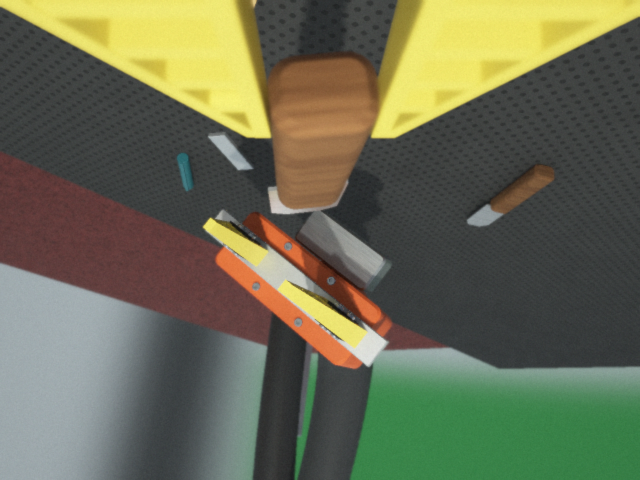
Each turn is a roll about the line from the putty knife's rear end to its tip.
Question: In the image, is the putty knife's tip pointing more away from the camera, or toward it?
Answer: Away
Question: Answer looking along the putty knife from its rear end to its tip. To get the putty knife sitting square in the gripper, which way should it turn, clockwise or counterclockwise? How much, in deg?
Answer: Clockwise, 7°
